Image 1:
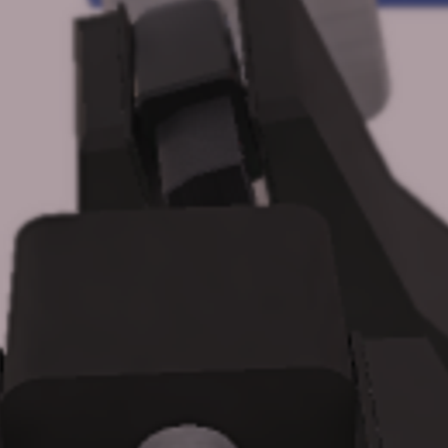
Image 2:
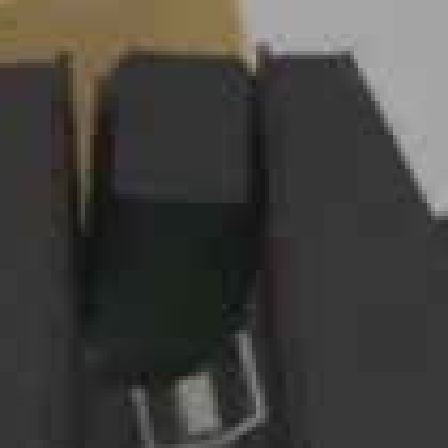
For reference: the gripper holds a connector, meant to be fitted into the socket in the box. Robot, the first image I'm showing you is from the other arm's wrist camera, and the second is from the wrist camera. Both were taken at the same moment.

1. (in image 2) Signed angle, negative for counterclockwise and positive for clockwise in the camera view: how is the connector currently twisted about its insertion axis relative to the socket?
13.3°

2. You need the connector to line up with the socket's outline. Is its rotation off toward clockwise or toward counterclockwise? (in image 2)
It's off toward clockwise.

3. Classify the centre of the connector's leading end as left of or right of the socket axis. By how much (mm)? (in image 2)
3.2 mm left

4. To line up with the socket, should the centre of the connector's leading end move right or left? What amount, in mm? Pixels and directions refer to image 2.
3.2 mm right

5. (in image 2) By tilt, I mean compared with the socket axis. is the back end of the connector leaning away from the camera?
no

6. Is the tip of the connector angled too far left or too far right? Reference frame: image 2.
Too far left
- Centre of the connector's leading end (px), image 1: [212, 209]
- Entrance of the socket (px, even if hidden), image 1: [178, 287]
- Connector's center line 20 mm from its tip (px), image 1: [195, 100]
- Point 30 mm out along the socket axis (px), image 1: [170, 94]
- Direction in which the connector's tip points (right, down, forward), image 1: [0.08, 0.60, -0.80]
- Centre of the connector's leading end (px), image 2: [151, 334]
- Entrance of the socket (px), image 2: [195, 386]
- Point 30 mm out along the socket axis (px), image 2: [204, 203]
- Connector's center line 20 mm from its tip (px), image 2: [168, 221]
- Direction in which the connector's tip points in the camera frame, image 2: [-0.05, 0.45, 0.89]
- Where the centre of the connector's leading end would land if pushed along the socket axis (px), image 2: [151, 387]
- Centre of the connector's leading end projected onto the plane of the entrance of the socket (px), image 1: [217, 280]

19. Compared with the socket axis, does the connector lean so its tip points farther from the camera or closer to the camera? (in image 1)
Closer

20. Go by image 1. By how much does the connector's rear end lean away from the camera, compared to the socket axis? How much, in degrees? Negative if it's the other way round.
3.5
